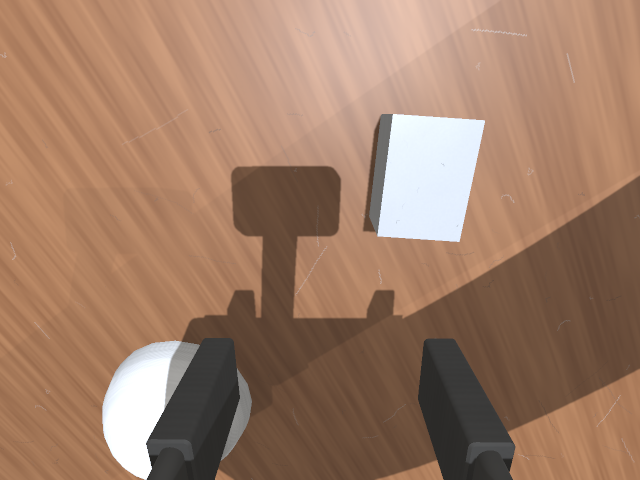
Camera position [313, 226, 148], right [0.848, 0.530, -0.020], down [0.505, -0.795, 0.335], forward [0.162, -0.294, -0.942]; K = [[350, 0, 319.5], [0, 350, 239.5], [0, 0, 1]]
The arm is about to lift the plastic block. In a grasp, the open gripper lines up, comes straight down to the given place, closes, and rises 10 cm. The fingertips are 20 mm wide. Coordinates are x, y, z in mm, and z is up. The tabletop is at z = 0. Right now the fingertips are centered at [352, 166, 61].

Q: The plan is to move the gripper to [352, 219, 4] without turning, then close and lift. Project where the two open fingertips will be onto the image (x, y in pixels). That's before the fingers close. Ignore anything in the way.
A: [331, 185] and [465, 184]

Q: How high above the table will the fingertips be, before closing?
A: 4 mm

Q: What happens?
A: It's held firmly, and lifts cleanly.

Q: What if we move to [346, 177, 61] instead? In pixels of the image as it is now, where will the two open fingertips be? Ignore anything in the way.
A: [235, 331] and [426, 332]

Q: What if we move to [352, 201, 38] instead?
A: [302, 249] and [467, 248]

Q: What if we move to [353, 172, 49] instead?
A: [258, 332] and [425, 333]

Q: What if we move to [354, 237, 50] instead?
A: [372, 165] and [575, 164]

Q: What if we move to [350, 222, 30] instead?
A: [330, 188] and [493, 187]
